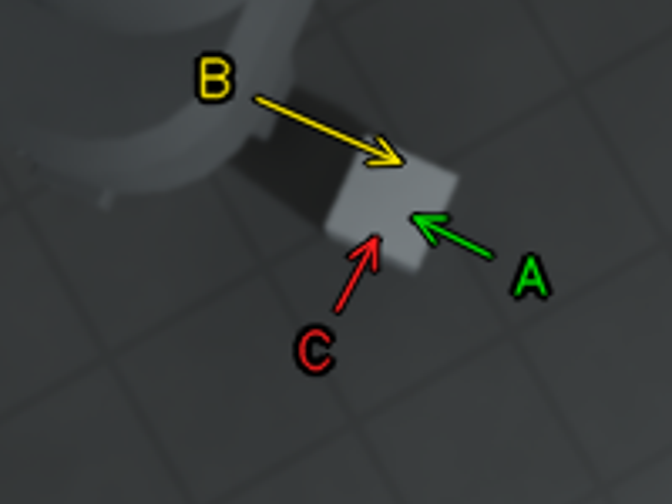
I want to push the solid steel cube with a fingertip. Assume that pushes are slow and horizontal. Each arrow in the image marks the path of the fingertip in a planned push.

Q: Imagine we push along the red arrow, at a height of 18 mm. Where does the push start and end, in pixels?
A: From [337, 310] to [375, 239]

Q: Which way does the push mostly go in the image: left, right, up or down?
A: up

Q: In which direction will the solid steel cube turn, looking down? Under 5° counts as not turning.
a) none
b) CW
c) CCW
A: a
